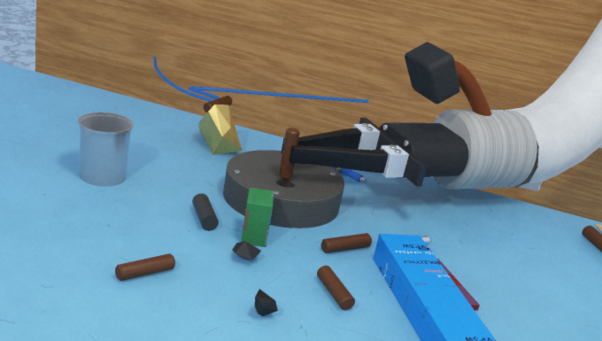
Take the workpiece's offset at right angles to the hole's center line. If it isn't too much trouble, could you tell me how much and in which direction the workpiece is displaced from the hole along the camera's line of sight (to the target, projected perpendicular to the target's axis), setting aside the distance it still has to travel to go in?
7 mm away from the camera
